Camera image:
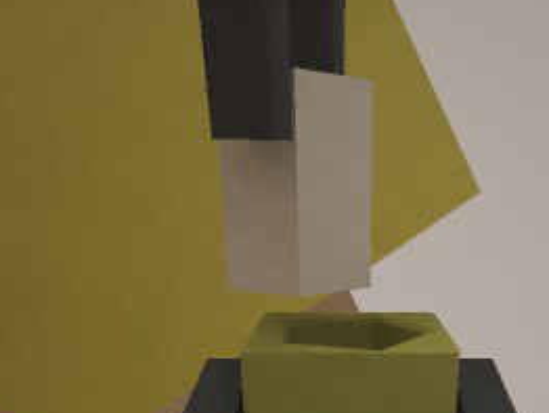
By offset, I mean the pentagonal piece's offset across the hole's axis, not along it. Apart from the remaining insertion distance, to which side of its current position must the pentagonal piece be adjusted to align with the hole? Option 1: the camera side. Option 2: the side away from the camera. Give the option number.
1
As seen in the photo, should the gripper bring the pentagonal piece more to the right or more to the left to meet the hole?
It should bring it more to the right.
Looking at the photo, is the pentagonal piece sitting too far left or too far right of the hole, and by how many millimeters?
Too far left, 9.1 mm
